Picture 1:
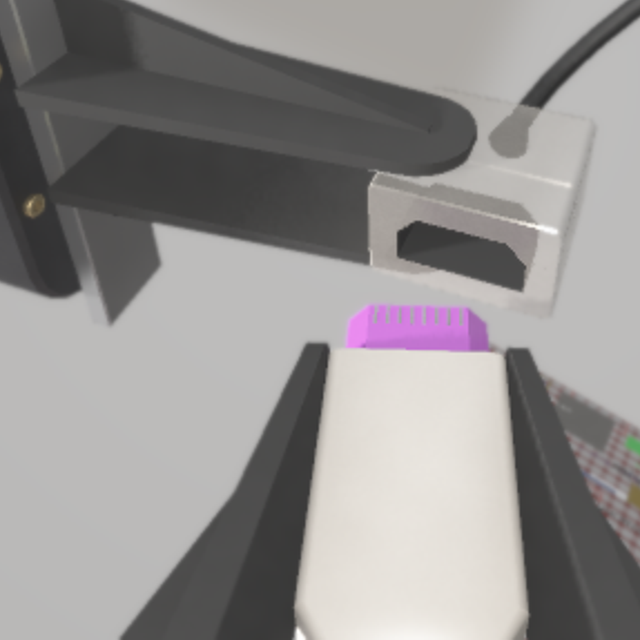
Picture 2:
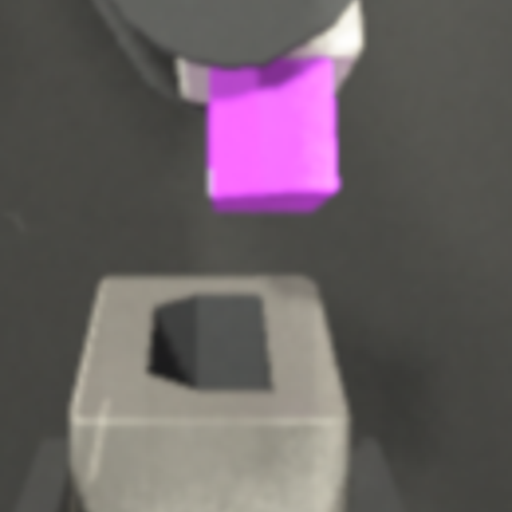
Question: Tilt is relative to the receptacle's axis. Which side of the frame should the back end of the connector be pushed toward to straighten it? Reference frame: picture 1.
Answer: Left
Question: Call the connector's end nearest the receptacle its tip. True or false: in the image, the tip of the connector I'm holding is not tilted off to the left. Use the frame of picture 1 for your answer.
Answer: False
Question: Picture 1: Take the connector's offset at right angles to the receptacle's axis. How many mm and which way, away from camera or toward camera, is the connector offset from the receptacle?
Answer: 5.7 mm away from the camera.
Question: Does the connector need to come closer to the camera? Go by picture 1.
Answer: Yes.
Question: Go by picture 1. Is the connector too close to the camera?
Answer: No.
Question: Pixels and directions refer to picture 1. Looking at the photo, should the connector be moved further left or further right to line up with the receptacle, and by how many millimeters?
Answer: Further right, 1.5 mm
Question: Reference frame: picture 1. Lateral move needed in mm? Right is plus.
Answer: 1.5 mm
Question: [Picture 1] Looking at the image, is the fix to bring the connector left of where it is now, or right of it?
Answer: The fix is to bring it right.
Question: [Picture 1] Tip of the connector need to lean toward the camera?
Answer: Yes
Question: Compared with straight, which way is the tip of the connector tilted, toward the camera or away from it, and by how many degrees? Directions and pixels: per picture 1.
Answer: Away from the camera, 6°
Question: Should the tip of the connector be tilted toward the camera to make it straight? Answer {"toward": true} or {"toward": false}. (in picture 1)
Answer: {"toward": true}
